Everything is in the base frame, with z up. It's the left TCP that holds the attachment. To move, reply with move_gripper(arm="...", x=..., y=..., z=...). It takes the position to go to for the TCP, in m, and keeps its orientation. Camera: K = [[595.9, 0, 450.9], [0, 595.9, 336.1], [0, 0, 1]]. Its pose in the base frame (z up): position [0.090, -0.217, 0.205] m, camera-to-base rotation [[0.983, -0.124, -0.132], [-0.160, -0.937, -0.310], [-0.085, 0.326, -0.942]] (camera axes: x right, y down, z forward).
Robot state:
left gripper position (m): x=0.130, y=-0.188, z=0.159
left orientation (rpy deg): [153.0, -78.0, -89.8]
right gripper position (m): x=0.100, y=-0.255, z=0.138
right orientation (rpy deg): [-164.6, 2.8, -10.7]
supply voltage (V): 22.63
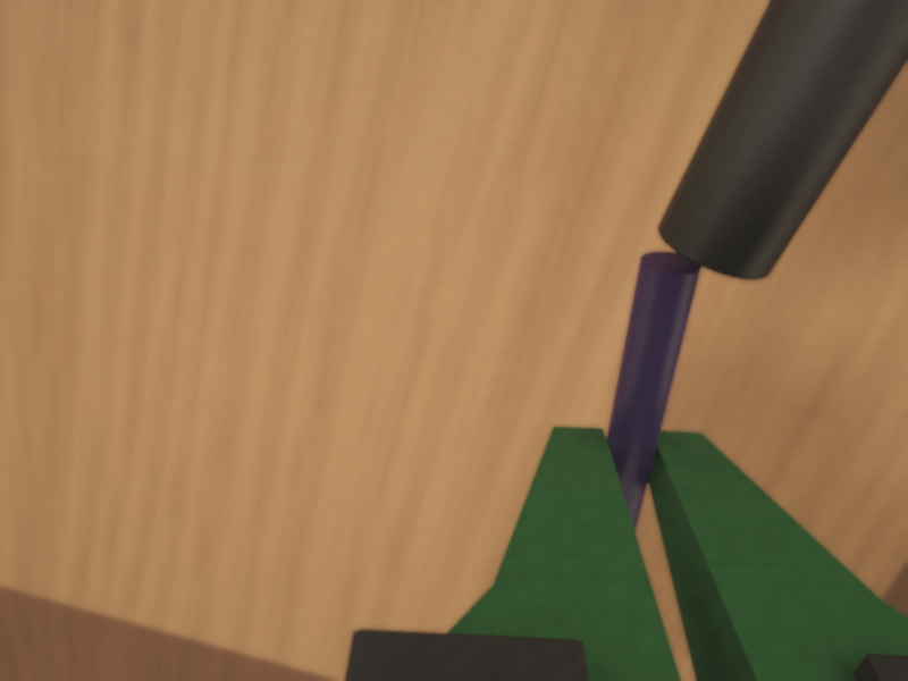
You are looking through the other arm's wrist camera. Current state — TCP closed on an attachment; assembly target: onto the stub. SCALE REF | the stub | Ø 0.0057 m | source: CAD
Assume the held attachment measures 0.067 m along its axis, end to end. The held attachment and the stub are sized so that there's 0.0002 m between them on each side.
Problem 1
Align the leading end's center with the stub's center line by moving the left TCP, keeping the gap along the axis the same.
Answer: move_gripper(arm="left", x=0.127, y=-0.187, z=0.159)

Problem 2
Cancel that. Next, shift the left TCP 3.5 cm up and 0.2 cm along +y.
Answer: move_gripper(arm="left", x=0.130, y=-0.186, z=0.194)
